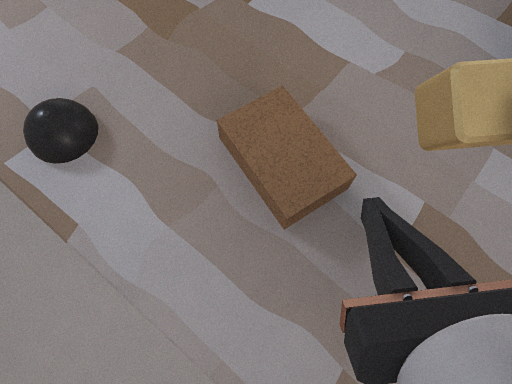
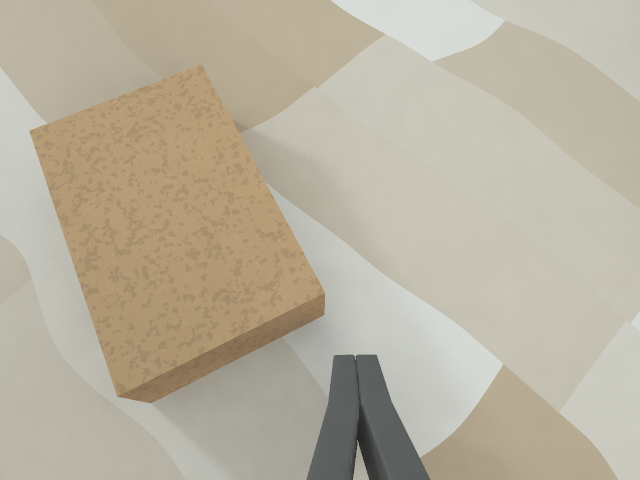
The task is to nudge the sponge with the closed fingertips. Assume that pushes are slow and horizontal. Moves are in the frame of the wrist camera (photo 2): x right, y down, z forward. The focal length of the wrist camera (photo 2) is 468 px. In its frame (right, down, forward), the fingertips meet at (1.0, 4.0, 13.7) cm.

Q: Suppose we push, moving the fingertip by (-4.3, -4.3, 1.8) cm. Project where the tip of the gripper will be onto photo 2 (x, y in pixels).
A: (221, 229)

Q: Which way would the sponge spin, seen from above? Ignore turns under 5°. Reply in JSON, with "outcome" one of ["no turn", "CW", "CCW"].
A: {"outcome": "CCW"}

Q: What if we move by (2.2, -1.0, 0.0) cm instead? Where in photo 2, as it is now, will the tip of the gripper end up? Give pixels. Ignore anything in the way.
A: (429, 341)

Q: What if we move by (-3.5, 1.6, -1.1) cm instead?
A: (227, 449)
